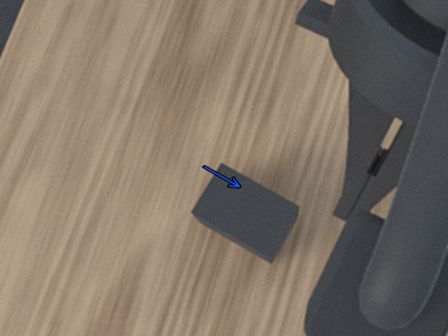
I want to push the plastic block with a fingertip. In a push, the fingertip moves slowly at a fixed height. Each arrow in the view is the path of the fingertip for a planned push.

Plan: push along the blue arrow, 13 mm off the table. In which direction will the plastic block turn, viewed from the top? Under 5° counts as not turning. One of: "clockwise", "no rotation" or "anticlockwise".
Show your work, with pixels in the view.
The push goes from [204, 166] to [239, 186].
In the view, it goes mostly right.
The center of mass is at [247, 215].
The push's line passes above the center of mass.
Pushing right, above the center of mass, turns it clockwise.
Answer: clockwise
